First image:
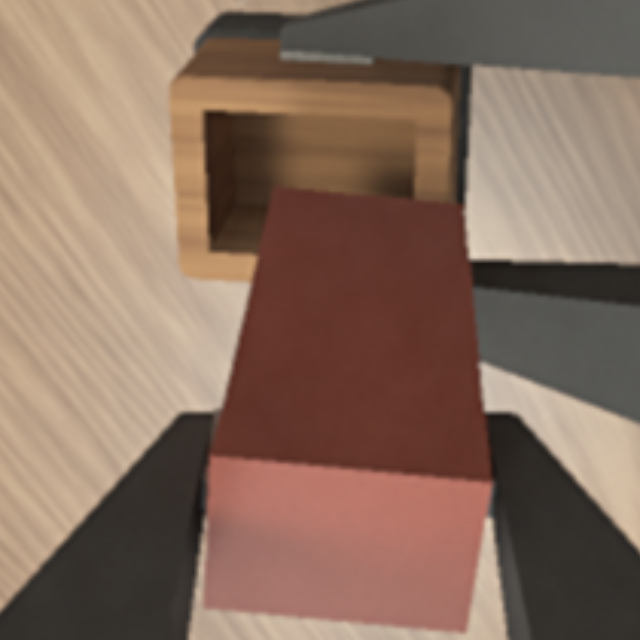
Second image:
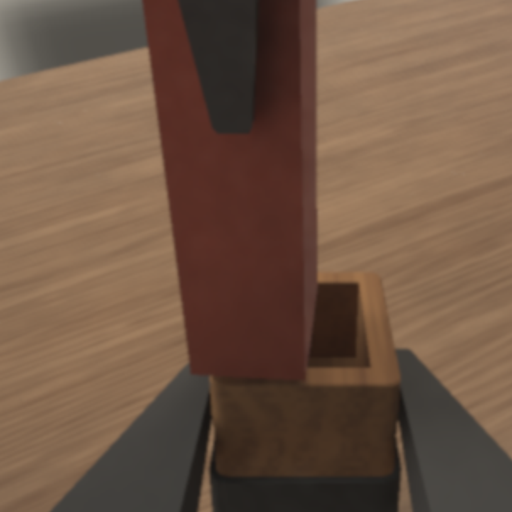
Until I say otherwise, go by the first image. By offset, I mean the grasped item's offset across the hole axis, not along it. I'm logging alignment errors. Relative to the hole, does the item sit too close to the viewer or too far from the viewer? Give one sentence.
It sits too far from the viewer.
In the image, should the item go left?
Yes
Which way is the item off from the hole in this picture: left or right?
right
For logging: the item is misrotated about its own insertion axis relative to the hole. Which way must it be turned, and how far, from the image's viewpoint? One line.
counterclockwise 5 degrees
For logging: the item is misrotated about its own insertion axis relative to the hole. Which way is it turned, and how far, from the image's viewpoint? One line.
clockwise 5 degrees
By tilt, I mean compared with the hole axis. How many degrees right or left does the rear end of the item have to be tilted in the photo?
6° left.
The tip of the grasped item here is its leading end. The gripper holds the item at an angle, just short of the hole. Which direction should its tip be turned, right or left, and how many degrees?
Right, 6 degrees
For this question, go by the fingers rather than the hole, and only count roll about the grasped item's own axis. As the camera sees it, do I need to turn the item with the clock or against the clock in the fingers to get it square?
against
